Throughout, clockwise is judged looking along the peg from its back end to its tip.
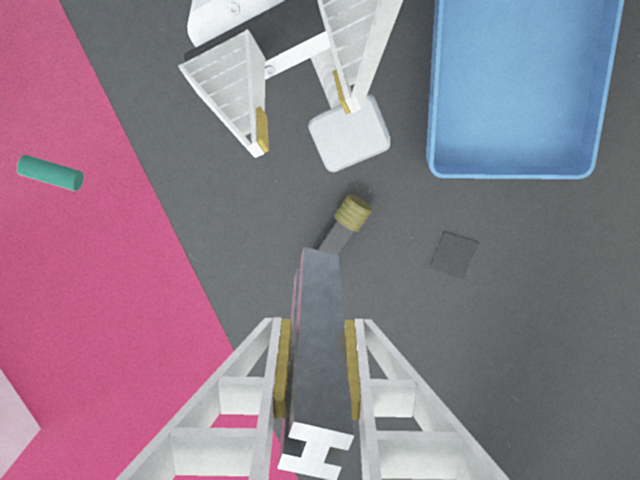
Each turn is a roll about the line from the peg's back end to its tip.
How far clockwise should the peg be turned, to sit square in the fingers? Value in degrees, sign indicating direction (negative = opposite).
-15
